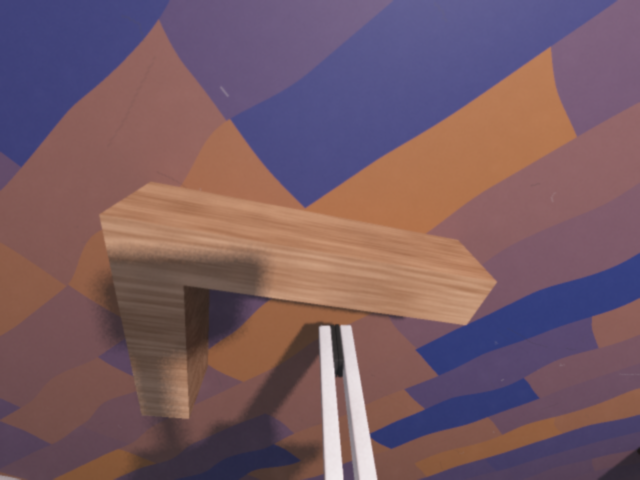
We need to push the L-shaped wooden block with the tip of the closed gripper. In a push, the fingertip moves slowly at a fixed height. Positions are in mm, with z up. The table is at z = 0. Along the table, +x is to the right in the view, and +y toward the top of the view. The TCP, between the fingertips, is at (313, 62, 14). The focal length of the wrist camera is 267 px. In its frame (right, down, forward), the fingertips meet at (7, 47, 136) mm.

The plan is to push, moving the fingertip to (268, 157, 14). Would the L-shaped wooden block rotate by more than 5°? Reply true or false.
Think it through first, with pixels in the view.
The push goes from (334, 332) to (202, 133).
In the view, it goes mostly up.
The center of mass is at (249, 290).
The push's line passes right of the center of mass.
Pushing up, right of the center of mass, turns it counterclockwise.
Answer: true
